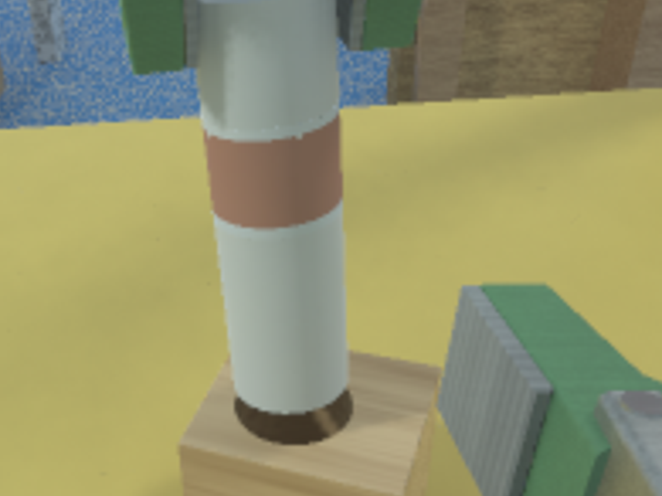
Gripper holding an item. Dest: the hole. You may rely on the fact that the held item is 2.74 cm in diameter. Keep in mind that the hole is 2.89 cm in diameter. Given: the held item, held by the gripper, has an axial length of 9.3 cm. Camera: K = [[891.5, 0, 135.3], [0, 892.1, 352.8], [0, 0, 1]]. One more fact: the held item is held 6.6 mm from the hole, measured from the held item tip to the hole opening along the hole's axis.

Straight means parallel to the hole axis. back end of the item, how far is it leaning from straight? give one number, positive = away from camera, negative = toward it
+3°

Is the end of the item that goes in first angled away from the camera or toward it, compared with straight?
toward

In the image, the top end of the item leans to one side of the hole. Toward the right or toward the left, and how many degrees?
Toward the left, 3°

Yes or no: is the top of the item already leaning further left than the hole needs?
yes

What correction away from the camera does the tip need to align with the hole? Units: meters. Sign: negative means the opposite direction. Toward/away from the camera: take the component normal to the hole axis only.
-0.0010

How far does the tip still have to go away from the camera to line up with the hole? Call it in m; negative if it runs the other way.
-0.0010

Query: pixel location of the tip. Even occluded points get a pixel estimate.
(290, 381)

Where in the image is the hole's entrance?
(293, 404)

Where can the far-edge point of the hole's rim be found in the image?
(292, 367)

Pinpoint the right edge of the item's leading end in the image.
(342, 378)

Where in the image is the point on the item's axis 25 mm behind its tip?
(283, 293)

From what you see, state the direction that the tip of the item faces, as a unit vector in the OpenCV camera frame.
[0.16, 0.81, 0.56]

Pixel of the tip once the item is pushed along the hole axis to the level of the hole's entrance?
(290, 401)

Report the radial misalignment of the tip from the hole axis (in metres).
0.0012 m
